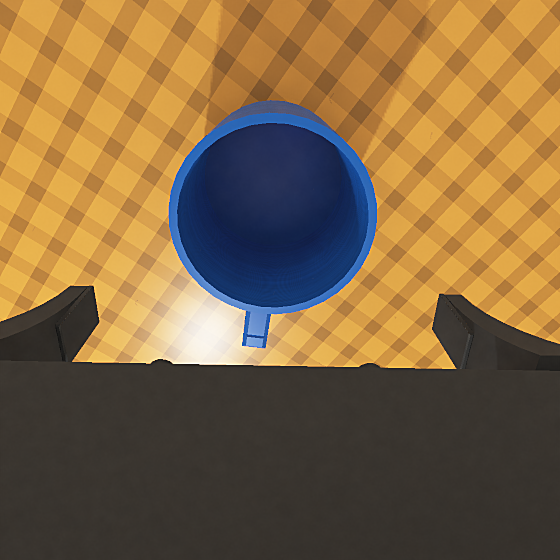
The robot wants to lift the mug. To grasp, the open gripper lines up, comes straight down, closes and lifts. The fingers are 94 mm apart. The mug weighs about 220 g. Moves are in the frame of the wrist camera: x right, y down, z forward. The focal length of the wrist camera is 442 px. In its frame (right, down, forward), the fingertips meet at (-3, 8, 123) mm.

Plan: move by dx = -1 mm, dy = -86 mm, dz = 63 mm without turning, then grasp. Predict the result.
It slips out as the fingers close.
